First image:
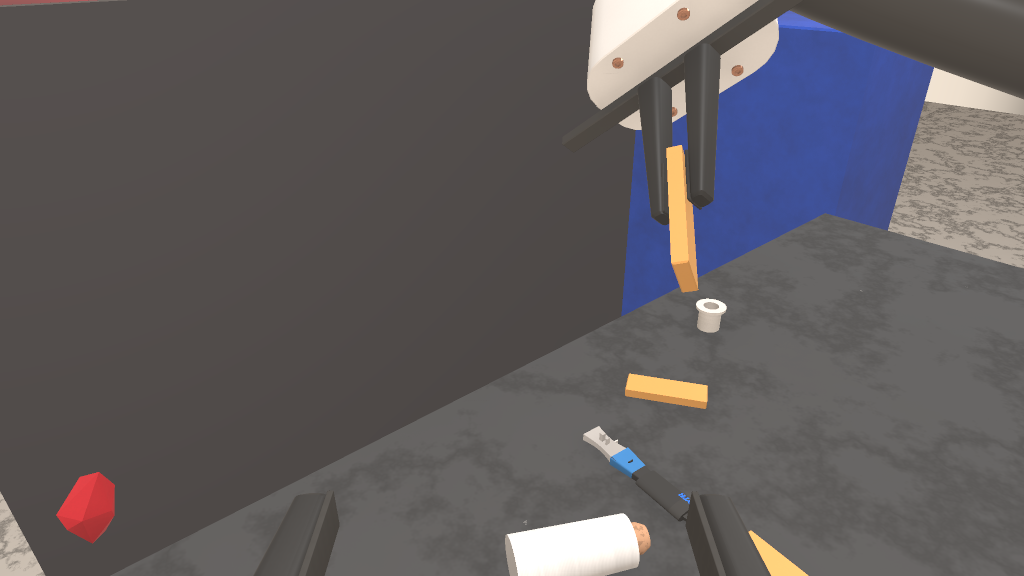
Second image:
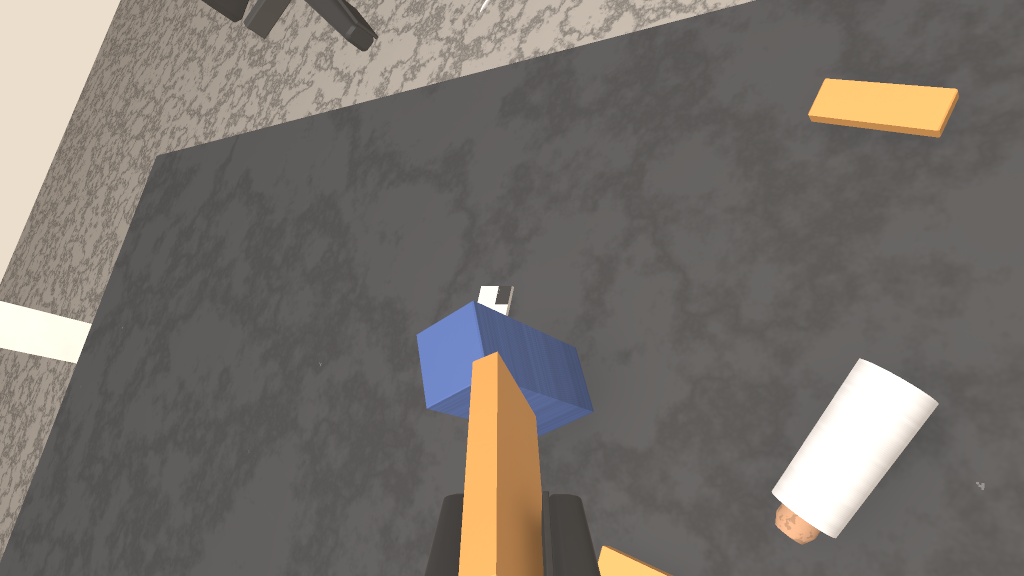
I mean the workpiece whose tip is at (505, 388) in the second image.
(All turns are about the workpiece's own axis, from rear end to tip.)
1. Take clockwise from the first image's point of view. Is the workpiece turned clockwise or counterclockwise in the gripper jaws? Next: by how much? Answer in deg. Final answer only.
clockwise, 26 degrees

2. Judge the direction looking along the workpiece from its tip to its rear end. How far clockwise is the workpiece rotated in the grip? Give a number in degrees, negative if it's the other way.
+26

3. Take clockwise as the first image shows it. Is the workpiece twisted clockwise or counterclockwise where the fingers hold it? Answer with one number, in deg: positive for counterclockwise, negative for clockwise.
-26

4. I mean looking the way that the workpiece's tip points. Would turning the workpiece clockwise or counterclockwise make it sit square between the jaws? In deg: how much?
clockwise, 26 degrees
